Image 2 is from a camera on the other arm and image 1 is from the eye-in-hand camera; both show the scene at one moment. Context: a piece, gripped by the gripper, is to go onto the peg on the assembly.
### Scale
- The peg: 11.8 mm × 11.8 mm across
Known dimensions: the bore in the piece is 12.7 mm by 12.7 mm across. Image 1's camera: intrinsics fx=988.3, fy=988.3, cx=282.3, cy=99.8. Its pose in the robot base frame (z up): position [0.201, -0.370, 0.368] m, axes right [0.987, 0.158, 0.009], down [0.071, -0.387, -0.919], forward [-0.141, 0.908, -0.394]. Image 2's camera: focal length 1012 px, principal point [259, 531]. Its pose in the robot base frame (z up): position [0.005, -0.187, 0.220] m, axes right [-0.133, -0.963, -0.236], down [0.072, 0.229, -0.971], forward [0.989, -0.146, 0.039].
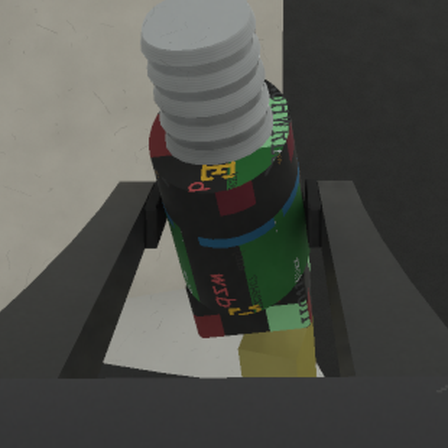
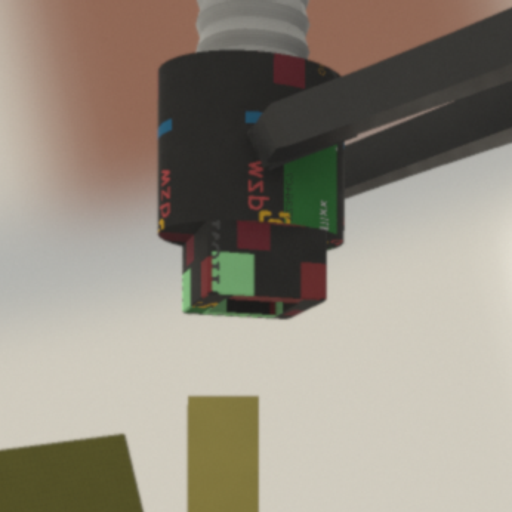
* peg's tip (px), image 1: [275, 331]
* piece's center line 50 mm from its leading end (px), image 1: [205, 66]
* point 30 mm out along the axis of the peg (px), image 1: [264, 219]
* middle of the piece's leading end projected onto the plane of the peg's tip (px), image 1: [262, 348]

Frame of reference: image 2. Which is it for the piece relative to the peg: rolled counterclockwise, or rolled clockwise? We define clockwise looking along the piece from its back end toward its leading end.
counterclockwise

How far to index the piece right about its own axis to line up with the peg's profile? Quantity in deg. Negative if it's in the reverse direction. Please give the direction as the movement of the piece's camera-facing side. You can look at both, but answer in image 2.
-17

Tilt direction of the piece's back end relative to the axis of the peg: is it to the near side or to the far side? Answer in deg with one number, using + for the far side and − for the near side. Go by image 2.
-4

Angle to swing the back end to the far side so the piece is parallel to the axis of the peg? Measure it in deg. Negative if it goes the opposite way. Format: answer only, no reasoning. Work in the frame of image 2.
4

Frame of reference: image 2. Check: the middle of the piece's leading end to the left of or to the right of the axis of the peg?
right

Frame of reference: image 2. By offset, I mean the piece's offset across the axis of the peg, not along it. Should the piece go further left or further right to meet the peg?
left

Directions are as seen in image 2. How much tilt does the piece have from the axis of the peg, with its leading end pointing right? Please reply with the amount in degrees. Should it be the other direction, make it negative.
0
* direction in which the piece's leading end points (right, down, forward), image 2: [0.00, 1.00, 0.04]
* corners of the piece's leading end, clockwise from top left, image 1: [204, 258], [309, 247], [312, 328], [198, 340]
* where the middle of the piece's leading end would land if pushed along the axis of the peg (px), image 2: [252, 400]
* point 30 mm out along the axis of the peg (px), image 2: [224, 228]
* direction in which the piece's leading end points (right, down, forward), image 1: [0.14, 0.81, 0.57]

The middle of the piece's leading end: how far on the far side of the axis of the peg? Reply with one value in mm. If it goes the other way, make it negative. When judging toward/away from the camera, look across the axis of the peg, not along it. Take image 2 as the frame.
-1

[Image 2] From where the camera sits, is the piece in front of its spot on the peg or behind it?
in front
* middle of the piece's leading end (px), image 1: [255, 291]
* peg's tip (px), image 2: [224, 401]
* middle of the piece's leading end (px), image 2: [252, 307]
